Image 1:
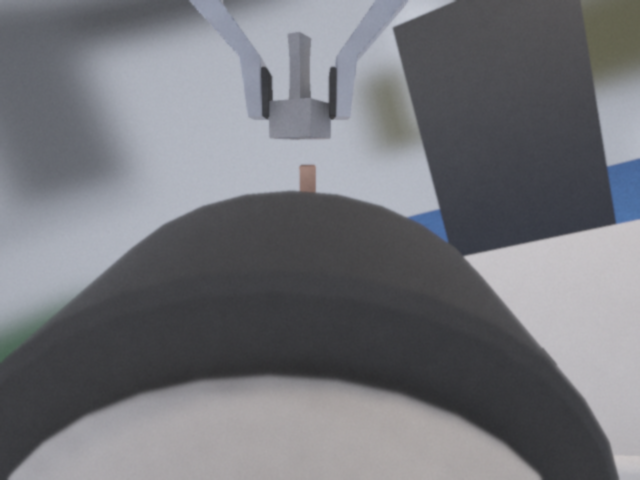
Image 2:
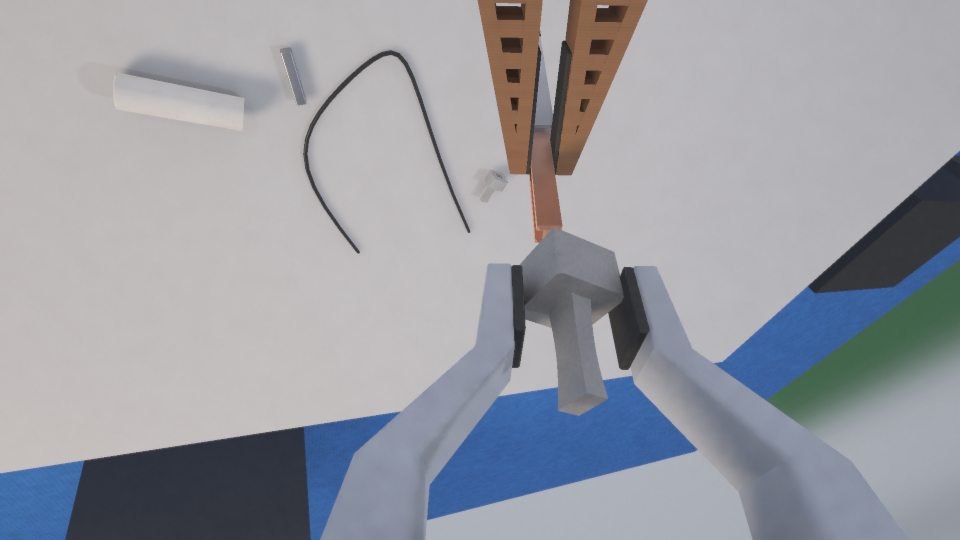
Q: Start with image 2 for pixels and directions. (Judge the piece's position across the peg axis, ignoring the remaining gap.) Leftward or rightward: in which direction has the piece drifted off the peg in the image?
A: Rightward

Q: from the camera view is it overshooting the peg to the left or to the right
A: to the right

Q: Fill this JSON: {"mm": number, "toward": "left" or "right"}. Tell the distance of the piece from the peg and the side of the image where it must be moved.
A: {"mm": 3, "toward": "left"}

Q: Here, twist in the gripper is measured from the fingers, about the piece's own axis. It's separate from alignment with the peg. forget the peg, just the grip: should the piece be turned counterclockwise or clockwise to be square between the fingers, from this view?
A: counterclockwise

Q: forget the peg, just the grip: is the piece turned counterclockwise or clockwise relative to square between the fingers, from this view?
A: clockwise

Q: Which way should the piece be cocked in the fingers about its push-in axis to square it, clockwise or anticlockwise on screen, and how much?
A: anticlockwise, 27°

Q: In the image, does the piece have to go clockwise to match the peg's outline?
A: No.
